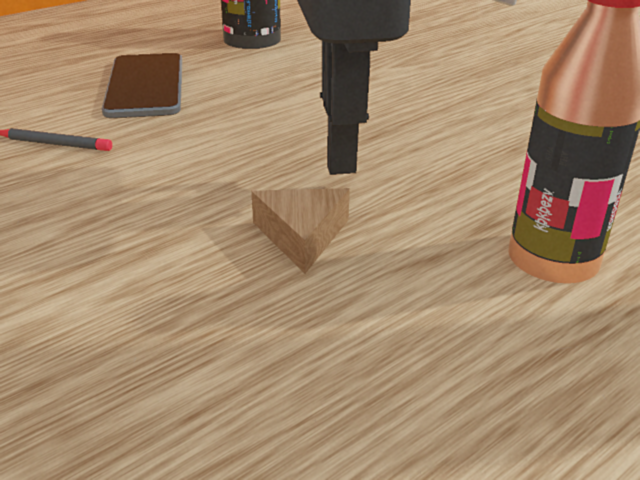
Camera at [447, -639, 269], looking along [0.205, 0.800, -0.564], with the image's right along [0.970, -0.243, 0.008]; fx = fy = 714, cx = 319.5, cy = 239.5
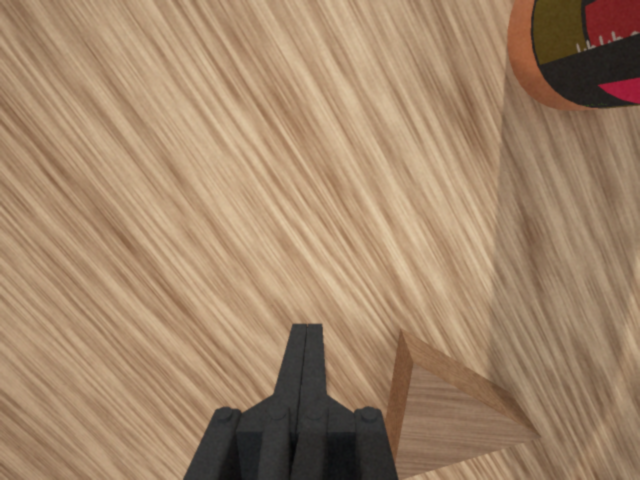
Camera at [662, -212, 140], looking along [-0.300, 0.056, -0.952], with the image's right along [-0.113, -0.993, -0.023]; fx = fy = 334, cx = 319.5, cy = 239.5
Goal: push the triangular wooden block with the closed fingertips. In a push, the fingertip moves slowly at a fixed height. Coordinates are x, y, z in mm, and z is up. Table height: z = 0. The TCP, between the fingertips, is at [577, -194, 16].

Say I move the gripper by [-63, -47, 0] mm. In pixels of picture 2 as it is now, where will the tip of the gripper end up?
[421, 446]

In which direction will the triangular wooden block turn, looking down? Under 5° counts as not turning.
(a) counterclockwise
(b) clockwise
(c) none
a
